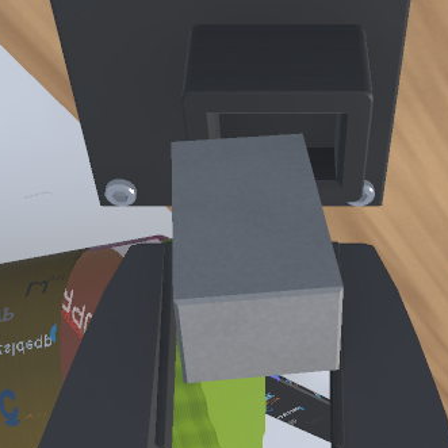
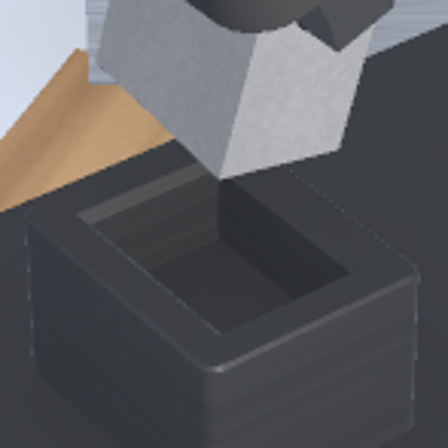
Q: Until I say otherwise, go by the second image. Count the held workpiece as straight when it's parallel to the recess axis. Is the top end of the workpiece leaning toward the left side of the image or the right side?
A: Right side
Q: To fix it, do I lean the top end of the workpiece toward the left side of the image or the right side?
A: Left side
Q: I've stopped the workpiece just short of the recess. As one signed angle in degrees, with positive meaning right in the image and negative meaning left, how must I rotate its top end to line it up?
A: -13°
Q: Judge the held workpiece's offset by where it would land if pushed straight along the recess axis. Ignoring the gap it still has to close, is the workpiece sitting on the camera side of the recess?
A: No
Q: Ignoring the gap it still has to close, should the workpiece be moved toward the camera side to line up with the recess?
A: Yes
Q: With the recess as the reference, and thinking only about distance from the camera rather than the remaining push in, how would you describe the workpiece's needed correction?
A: Closer to the camera
